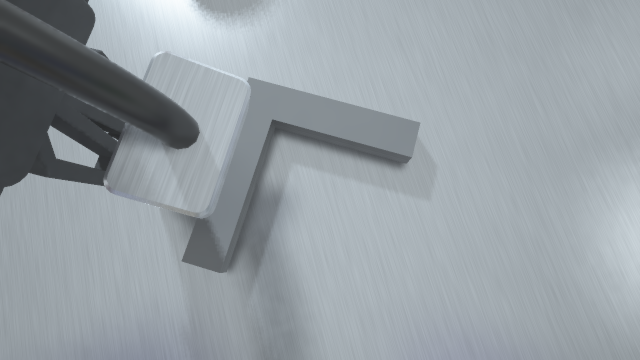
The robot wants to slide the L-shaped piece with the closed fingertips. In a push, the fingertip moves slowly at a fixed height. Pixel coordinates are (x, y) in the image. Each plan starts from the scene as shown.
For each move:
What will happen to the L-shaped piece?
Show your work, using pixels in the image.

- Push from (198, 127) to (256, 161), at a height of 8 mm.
Center of mass: (284, 151)
Looking along the push, its line passes 16 mm right of the center of mass.
Pushing on the right turns it counterclockwise.
Answer: It slides, and turns counterclockwise by about 5° (seen from above).

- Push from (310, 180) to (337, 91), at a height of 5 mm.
Center of mass: (284, 151)
Looking along the push, its line passes 23 mm right of the center of mass.
Pushing on the right turns it counterclockwise.
Answer: It slides, and turns counterclockwise by about 15° (seen from above).

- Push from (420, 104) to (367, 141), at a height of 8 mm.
Center of mass: (284, 151)
Looking along the push, its line passes 29 mm left of the center of mass.
Pushing on the left turns it clockwise.
Answer: It slides, and turns clockwise by about 15° (seen from above).

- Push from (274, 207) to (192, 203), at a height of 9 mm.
Center of mass: (284, 151)
Looking along the push, its line passes 40 mm left of the center of mass.
Pushing on the left turns it clockwise.
Answer: It slides, and turns clockwise by about 25° (seen from above).

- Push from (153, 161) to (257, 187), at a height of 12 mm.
Center of mass: (284, 151)
Looking along the push, its line passes 30 mm right of the center of mass.
Pushing on the right turns it counterclockwise.
Answer: It slides, and turns counterclockwise by about 15° (seen from above).
